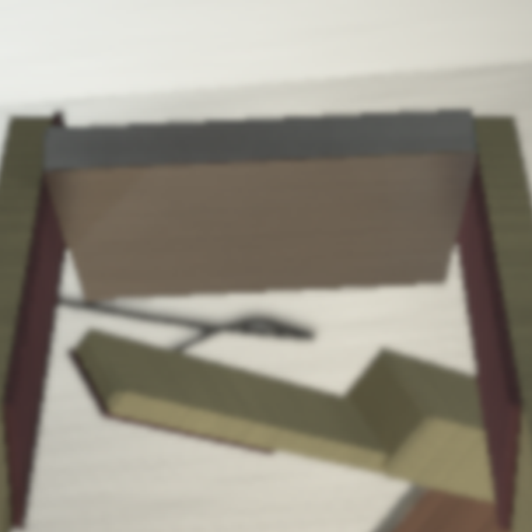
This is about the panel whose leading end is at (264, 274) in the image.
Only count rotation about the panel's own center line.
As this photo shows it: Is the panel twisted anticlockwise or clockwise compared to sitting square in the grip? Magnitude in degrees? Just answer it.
anticlockwise, 2.5°
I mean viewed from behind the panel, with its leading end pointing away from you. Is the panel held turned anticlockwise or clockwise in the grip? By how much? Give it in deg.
anticlockwise, 2.5°
